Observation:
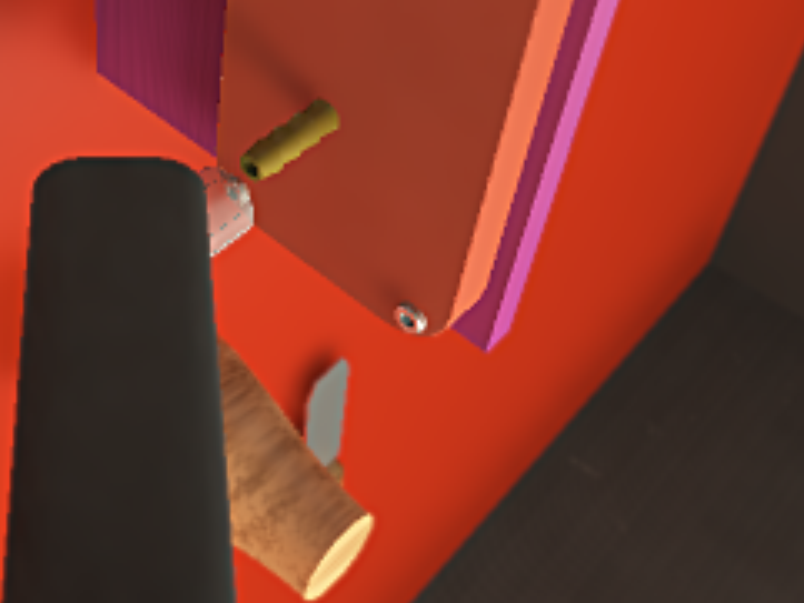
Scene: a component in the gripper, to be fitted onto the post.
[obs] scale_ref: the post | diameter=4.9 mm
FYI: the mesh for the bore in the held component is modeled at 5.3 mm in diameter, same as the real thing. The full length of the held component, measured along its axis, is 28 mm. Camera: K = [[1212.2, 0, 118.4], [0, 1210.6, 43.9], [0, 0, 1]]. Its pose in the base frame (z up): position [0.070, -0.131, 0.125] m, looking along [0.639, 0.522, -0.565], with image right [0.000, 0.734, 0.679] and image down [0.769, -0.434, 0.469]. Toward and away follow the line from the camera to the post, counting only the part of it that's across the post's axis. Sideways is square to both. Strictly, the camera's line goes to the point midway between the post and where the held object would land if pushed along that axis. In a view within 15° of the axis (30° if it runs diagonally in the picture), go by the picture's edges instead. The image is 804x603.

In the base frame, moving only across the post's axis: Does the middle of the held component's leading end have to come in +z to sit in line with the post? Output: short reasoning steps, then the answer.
Move down in the image ≈ -1.3 mm, along [0.52, 0.00, 0.85]
Move away from the camera ≈ 0.7 mm, along [0.85, 0.00, -0.52]
z: -1.3 × 0.85 + 0.7 × -0.52 = -1.5 mm
Final answer: No

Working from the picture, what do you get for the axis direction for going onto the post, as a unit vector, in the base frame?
[0.00, 1.00, 0.00]

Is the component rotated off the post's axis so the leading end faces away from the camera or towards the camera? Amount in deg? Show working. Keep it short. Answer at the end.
If it were straight, the component would be seen about 58° from end-on
It's seen about 58° from end-on
Its back end leans 58 - 58 = 0°
Final answer: 0°

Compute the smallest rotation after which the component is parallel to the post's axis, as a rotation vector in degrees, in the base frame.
[0, 0, 0]

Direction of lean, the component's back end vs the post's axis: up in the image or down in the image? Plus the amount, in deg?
0°

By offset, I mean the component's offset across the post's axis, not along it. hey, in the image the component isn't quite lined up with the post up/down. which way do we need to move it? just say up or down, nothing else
up

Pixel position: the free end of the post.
[250, 168]

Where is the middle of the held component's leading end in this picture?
[227, 197]

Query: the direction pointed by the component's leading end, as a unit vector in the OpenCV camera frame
[0.73, -0.43, 0.52]

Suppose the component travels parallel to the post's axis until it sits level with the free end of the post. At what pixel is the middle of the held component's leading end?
[258, 174]
